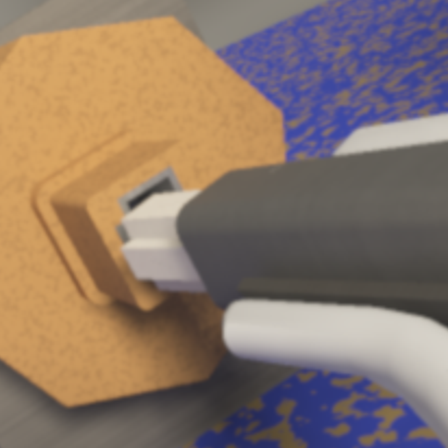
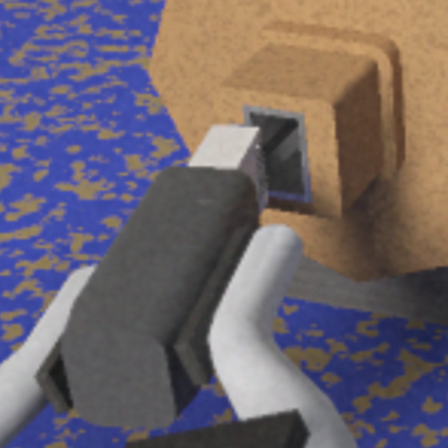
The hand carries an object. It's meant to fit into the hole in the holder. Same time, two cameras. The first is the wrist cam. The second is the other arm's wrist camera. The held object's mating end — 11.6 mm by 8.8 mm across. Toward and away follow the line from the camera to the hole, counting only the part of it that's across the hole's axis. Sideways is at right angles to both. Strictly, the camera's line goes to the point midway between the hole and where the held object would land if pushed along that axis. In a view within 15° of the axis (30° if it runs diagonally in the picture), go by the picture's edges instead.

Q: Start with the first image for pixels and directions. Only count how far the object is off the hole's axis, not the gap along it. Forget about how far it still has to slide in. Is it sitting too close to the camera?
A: Yes
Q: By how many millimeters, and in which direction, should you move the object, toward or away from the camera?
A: 2.8 mm away from the camera
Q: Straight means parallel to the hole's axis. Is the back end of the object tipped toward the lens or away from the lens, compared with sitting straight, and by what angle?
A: Away from the lens, 9°
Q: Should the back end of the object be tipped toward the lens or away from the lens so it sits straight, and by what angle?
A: Toward the lens, 9°
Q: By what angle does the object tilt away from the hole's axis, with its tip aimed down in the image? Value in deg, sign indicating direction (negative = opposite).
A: 8
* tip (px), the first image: (155, 242)
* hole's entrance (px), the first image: (166, 225)
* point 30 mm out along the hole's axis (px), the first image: (291, 246)
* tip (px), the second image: (241, 162)
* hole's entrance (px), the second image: (278, 154)
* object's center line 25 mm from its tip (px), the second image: (189, 255)
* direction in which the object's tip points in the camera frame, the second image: [0.07, -0.54, 0.84]
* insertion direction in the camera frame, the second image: [0.28, -0.52, 0.81]
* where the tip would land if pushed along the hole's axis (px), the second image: (253, 150)
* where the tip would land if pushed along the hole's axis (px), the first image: (144, 239)
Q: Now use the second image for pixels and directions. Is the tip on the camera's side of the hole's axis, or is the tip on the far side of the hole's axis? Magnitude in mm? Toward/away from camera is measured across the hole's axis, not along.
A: 2.7 mm to the far side
